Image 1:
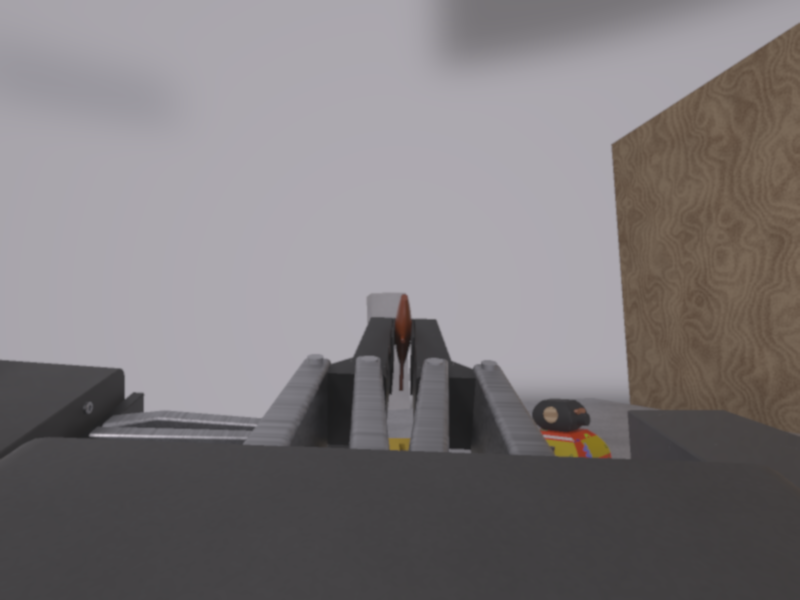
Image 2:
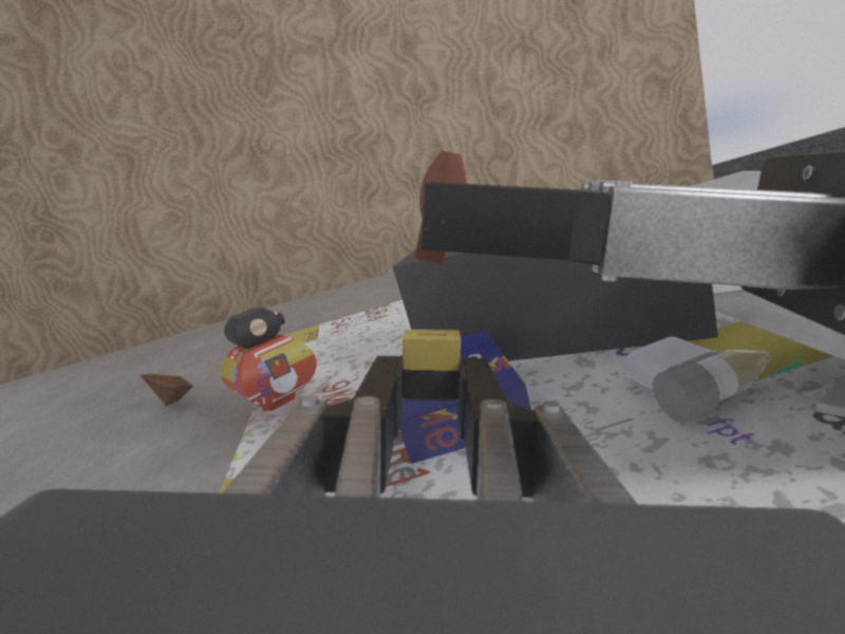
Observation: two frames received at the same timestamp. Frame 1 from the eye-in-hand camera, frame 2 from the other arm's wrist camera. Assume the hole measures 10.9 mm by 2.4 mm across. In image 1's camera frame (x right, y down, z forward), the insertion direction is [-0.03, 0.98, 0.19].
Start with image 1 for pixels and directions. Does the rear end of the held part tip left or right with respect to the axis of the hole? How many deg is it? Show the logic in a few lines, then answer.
Tip at (401, 384)
30 mm back along its center line: (403, 315)
If it were straight, that would be at (403, 310)
The difference has a component of 0.4 px right
At about 2.62 px/mm, that's 0.4 / 2.62 = 0.2 mm
Its rear end leans asin(0.2 / 30) = 0° that way
Final answer: 0 degrees
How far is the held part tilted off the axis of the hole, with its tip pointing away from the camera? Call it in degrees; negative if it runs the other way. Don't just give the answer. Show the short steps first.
If it were straight, the held part would be seen about 70° from end-on
It's seen about 59° from end-on
Its rear end leans 70 - 59 = 11° closer to the camera, so its tip points farther from the camera
Final answer: 11
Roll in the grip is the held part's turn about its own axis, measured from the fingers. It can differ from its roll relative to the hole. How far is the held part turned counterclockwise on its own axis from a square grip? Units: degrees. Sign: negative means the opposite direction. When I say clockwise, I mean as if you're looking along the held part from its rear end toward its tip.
0
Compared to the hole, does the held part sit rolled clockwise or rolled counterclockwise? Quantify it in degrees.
Clockwise, 5 degrees
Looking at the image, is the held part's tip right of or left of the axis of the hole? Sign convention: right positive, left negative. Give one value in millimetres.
-1.5
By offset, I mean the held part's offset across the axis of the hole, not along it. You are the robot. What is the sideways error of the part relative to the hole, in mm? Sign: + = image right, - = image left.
-1.5 mm
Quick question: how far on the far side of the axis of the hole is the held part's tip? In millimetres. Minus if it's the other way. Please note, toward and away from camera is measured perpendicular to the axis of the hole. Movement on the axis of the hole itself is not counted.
1.5
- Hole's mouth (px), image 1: (402, 449)
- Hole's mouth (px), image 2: (431, 334)
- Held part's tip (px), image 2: (428, 261)
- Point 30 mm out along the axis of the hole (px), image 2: (433, 253)
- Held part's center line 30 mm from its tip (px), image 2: (446, 174)
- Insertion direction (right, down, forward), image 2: [-0.02, 0.97, 0.26]
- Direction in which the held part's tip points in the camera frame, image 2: [-0.20, 0.94, 0.27]
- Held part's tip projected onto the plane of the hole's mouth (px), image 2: (427, 335)
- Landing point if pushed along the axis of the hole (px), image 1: (399, 447)
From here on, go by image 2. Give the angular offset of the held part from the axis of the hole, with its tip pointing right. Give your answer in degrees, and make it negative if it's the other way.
-11
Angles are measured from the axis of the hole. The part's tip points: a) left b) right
a
